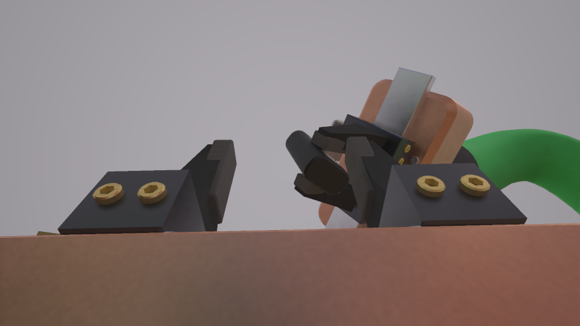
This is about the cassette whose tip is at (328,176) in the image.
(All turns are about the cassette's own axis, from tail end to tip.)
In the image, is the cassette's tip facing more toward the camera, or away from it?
toward

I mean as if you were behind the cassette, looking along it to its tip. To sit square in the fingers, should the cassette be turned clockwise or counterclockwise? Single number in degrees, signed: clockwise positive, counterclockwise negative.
18.3

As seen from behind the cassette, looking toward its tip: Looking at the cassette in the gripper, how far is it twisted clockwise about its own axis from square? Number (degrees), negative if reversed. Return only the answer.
-18.3
